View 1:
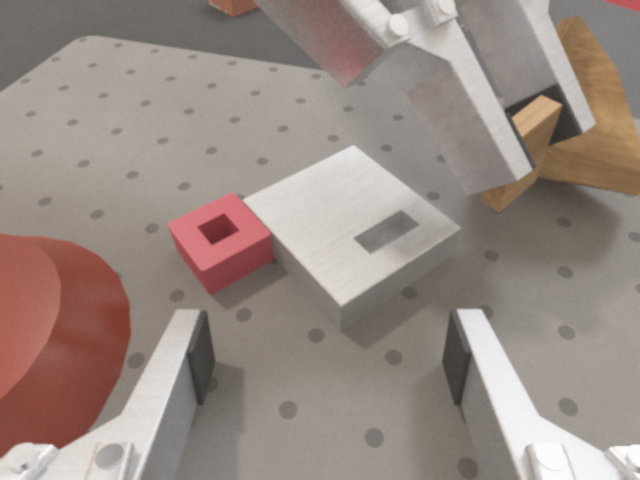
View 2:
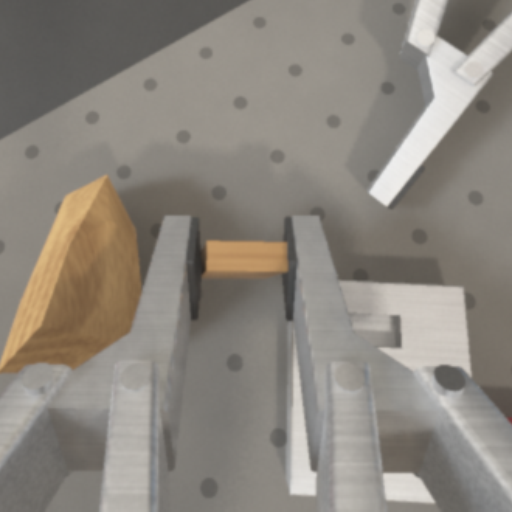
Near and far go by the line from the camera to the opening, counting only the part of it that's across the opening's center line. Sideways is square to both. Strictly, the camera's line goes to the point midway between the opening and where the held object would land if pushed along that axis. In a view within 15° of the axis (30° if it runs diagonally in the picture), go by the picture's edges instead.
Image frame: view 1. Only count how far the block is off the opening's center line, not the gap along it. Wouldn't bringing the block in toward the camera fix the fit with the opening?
Yes
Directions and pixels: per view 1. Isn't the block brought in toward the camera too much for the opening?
No
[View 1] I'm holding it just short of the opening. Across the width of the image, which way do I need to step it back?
To the left.
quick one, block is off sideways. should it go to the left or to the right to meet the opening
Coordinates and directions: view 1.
to the left
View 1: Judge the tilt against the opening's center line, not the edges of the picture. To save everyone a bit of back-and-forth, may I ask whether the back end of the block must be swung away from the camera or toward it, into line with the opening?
Away
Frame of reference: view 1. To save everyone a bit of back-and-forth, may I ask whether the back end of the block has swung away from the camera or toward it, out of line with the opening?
Toward
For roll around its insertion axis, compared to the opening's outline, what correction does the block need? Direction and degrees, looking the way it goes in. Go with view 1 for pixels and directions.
Clockwise 2.6°
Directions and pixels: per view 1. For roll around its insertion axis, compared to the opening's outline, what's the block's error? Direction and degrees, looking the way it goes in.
Counterclockwise 2.6°
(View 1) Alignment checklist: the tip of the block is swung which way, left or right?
right
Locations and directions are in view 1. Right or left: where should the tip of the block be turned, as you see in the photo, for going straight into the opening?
left
